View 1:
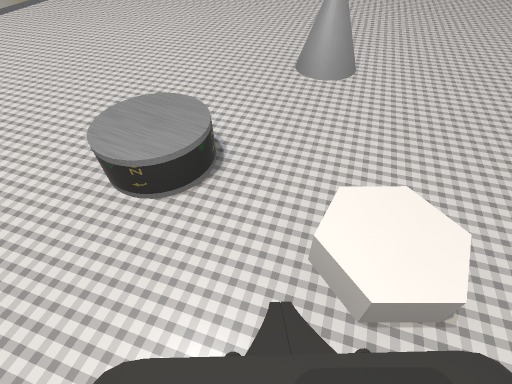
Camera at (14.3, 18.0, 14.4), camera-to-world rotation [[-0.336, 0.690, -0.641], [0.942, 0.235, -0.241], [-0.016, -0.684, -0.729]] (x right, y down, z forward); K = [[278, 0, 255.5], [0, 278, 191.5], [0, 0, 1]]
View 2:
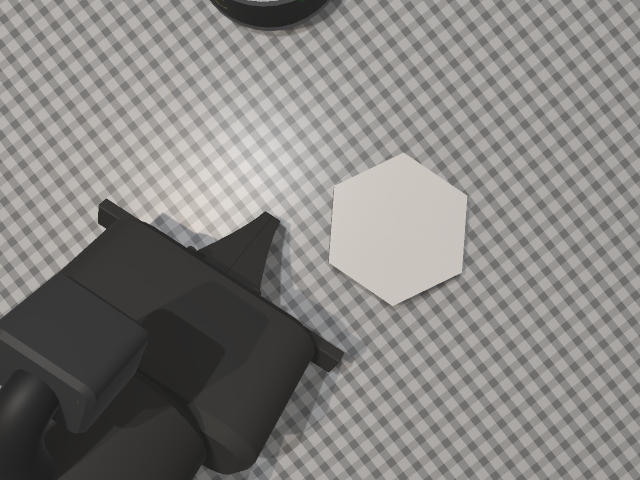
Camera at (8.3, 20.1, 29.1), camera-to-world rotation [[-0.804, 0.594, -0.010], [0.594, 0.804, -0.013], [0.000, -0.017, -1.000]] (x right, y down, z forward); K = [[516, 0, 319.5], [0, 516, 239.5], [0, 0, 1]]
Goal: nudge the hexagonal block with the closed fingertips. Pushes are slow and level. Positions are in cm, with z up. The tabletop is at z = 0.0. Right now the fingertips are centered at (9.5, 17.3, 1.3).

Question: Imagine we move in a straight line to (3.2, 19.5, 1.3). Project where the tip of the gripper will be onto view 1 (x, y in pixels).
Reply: (346, 219)

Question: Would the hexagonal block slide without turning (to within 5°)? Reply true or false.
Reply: false

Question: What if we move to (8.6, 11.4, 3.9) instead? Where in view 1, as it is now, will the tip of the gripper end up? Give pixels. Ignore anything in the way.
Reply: (167, 227)

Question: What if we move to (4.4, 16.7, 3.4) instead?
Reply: (298, 197)

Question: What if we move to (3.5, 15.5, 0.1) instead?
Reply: (278, 217)
